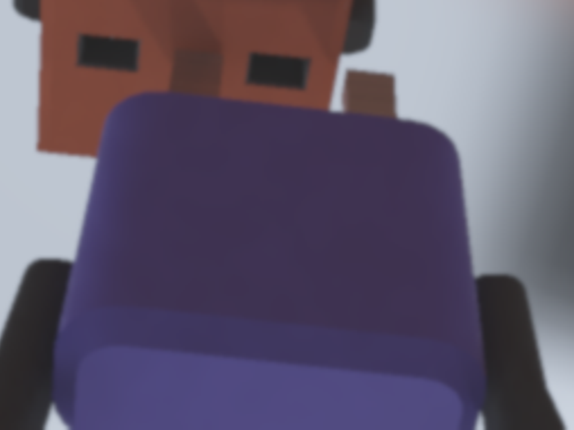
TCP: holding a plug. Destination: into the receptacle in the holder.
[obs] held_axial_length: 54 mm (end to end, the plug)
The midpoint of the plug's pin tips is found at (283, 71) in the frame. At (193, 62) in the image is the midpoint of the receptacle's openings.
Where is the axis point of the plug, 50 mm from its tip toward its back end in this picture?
(267, 384)
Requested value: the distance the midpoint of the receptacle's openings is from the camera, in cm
18.2 cm
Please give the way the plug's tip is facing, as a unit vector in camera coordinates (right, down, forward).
[0.03, -0.50, 0.86]
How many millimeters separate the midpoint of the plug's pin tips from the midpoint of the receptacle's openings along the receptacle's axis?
1 mm
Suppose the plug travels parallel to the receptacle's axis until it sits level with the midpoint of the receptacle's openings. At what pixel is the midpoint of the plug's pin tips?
(283, 68)
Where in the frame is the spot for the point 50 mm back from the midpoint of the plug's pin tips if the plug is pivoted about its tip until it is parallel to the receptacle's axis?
(273, 414)
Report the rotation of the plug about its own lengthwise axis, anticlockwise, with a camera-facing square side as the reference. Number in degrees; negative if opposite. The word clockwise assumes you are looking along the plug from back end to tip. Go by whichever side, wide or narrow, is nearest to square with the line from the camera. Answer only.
-5
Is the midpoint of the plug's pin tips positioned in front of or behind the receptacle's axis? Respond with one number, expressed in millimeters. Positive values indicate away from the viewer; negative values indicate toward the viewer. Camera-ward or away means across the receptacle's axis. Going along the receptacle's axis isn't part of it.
0
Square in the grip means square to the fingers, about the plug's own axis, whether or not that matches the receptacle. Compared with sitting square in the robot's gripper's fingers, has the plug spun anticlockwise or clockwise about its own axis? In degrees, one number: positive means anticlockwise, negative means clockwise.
-6
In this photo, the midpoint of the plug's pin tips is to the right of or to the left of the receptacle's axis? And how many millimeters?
Right, 12 mm
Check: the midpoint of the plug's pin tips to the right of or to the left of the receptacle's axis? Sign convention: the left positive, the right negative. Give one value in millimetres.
-12
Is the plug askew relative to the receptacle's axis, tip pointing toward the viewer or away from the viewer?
Away
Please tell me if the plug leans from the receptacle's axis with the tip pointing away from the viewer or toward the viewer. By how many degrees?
Away, 5 degrees
